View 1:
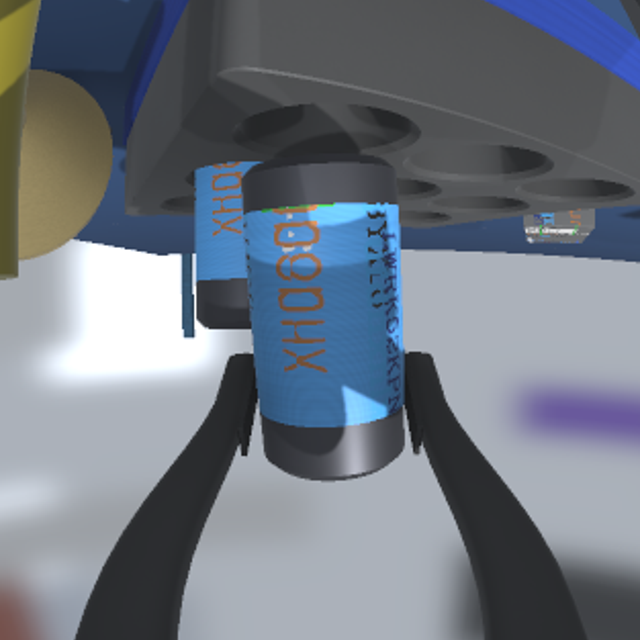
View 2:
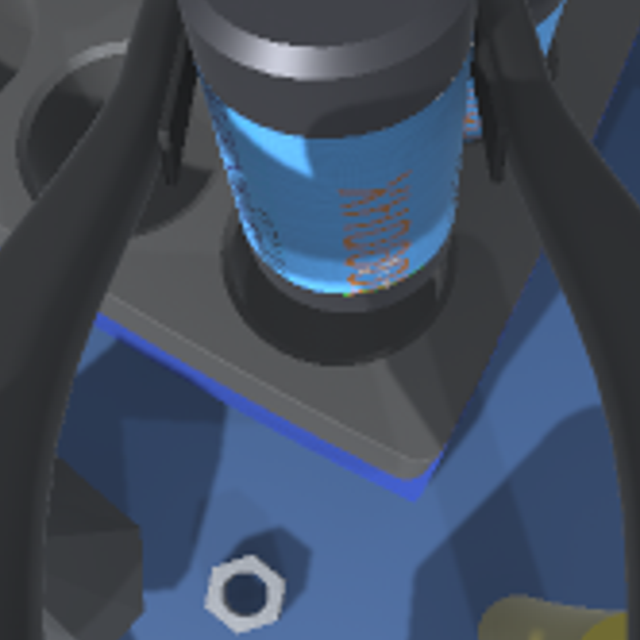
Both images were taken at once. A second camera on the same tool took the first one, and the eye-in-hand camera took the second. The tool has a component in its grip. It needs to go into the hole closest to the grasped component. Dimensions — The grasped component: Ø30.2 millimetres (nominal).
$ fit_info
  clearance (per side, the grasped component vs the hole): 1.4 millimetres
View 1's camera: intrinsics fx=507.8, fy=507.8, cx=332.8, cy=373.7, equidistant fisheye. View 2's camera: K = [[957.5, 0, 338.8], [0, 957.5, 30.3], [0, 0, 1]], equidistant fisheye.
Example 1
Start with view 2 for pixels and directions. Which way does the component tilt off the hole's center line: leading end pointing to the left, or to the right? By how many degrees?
Right, 3 degrees
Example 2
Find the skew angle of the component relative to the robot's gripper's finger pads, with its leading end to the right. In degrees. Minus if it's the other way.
+3
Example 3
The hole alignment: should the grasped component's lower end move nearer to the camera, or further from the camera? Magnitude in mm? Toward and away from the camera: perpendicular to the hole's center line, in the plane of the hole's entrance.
Nearer, 3 mm
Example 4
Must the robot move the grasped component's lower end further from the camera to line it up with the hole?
No
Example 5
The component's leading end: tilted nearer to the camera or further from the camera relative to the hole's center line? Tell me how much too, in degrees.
Nearer, 6 degrees
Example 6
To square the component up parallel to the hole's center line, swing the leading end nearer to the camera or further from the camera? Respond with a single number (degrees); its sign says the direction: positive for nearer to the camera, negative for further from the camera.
-6
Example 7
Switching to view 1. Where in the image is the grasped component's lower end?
[318, 164]
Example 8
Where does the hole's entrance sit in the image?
[326, 136]
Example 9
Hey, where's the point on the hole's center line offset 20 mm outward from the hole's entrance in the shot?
[327, 237]
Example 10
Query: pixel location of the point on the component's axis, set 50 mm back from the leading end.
[332, 409]
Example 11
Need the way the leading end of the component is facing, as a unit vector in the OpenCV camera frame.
[-0.05, -0.96, -0.26]
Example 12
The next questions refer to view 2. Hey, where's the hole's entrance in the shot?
[339, 250]
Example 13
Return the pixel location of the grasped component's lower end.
[350, 222]
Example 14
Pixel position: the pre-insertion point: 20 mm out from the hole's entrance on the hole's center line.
[338, 201]
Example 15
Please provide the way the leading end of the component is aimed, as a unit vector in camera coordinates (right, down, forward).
[0.05, 0.62, 0.79]
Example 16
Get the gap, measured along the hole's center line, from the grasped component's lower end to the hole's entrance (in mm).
5 mm
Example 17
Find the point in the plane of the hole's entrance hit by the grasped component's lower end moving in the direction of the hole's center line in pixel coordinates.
[350, 234]
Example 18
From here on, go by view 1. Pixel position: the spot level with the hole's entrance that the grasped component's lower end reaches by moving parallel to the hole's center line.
[318, 140]
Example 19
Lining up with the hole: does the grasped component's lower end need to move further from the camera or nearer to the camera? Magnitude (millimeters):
Nearer, 3 mm
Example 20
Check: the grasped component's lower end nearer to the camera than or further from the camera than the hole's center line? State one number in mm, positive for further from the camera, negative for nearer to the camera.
+3
